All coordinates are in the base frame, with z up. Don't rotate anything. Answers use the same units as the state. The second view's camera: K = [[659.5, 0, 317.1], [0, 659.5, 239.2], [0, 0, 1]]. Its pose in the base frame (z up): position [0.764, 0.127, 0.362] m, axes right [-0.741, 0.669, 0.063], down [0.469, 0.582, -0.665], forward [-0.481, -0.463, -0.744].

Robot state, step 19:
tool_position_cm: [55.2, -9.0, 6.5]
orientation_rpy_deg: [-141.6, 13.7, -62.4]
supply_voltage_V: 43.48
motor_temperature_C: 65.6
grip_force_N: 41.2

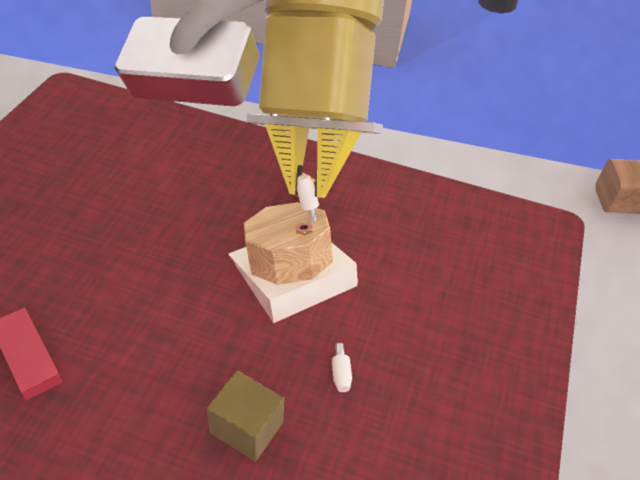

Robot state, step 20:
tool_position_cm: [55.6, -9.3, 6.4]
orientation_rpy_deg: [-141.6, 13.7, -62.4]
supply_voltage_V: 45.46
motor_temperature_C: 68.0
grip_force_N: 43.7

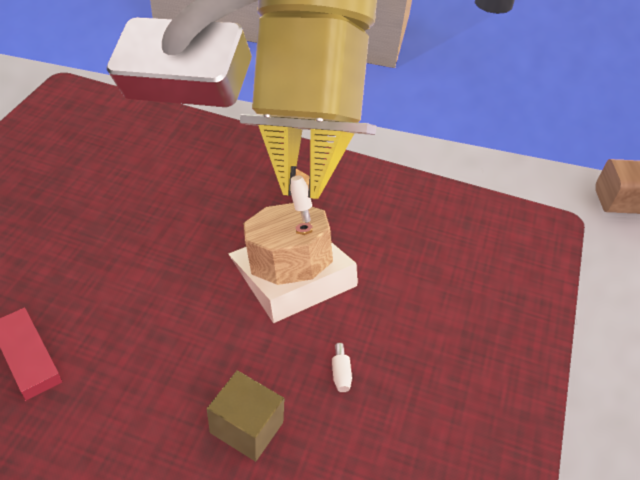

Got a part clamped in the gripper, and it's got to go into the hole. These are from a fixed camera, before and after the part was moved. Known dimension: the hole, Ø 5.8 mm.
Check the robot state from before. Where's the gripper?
[55.6, -9.3, 6.4]

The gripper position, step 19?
[55.2, -9.0, 6.5]

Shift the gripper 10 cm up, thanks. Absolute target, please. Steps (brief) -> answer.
Now at [55.6, -9.3, 6.4]
Move by [0.0, 0.0, 10.0]
x: 55.6 + 0.0 = 55.6
y: -9.3 + 0.0 = -9.3
z: 6.4 + 10.0 = 16.4
So: [55.6, -9.3, 16.4]

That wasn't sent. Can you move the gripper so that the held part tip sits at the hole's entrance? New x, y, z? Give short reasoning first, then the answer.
Now at [55.6, -9.3, 6.4]
Move by [0.2, -0.1, -0.5]
x: 55.6 + 0.2 = 55.8
y: -9.3 - 0.1 = -9.4
z: 6.4 - 0.5 = 5.9
So: [55.8, -9.4, 5.9]
